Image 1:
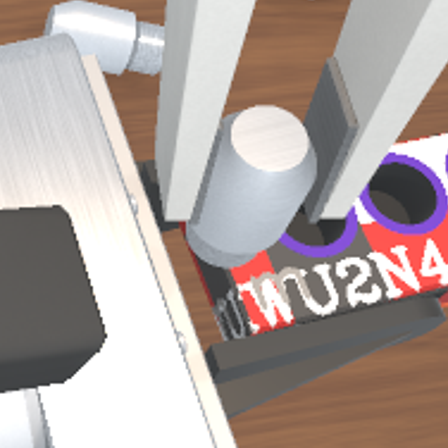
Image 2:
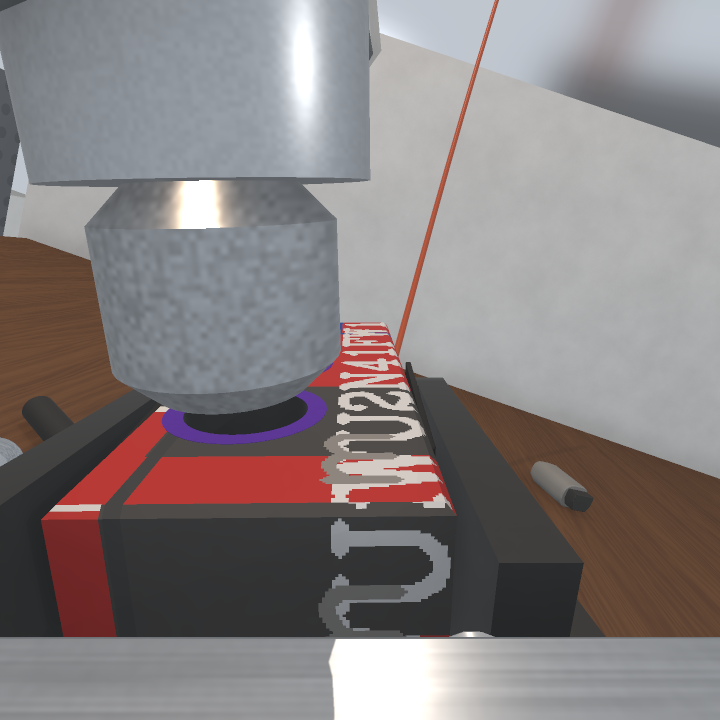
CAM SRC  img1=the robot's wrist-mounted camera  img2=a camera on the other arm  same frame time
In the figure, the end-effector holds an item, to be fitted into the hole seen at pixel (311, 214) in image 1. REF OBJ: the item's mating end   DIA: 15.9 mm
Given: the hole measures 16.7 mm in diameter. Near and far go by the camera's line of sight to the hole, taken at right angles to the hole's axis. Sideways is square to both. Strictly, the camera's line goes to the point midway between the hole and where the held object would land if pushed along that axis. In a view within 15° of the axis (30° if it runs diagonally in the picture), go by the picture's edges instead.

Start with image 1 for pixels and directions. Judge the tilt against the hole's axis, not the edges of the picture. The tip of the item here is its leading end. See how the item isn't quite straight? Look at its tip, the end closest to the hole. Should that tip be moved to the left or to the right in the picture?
Left
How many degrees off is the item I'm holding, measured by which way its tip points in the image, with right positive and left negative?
3°
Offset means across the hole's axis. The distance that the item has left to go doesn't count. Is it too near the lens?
Yes
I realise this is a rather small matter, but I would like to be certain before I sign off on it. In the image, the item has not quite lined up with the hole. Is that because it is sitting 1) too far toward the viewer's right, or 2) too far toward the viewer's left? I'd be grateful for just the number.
2
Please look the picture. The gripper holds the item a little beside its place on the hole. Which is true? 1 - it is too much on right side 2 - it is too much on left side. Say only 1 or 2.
2
